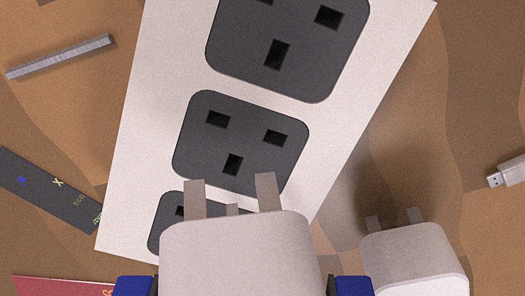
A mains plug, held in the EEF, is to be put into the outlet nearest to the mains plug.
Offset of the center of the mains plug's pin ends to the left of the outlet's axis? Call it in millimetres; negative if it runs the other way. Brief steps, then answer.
Tip at [231, 196], outlet at [238, 150]
Gap along the axis ≈ 23.8 mm
Pushed straight in, it lands at [235, 156]
Its miss has a component of 2.2 px to the left
Scale that way ≈ 2.65 px/mm
Offset = 2.2 / 2.65 = 0.8 mm
Answer: 0.8
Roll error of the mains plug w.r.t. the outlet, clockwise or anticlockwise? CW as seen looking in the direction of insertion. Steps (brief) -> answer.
Across its tip, its midline runs from [188, 201] to [273, 192]
Matched to the outlet, that would run from [188, 192] to [270, 200]
So it's rolled about 20° anticlockwise
Answer: anticlockwise
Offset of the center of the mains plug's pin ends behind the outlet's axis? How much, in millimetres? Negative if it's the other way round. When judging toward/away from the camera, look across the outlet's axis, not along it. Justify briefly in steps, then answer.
Tip at [231, 196], outlet at [238, 150]
Gap along the axis ≈ 23.8 mm
Pushed straight in, it lands at [235, 156]
Its miss has a component of 7.2 px away from the viewer
Scale that way ≈ 2.22 px/mm
Offset = 7.2 / 2.22 = 3.2 mm
Answer: 3.2
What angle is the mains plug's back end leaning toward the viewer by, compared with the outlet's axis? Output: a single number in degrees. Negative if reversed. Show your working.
Tip at [231, 196]
30 mm back along its center line: [240, 282]
If it were straight, that would be at [222, 267]
The difference has a component of 18.2 px away from the viewer
At about 2.45 px/mm, that's 18.2 / 2.45 = 7.4 mm
Its back end leans asin(7.4 / 30) = 14° that way, so its tip points toward the viewer
Answer: -14
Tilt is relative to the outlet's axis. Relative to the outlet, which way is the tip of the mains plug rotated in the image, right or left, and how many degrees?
Left, 10 degrees
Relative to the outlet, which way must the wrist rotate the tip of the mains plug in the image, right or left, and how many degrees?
Right, 10 degrees
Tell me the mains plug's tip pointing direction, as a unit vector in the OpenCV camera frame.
[-0.14, -0.74, 0.66]
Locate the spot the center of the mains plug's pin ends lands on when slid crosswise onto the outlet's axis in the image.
[234, 189]
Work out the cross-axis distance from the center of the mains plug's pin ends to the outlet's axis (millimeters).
3.3
